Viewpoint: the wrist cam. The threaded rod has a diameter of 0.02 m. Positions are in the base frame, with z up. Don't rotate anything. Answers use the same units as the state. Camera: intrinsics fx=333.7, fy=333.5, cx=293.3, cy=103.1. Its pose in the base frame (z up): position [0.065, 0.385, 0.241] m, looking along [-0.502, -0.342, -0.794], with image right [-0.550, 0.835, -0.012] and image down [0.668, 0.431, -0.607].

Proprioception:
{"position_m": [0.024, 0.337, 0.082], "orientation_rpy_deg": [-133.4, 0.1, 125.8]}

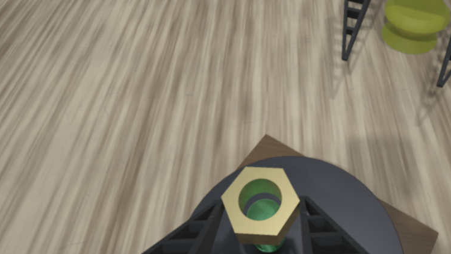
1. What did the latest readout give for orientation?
[-133.4, 0.1, 125.8]
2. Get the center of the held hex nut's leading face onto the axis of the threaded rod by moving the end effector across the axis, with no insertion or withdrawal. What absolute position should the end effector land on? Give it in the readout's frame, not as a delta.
[0.024, 0.337, 0.082]
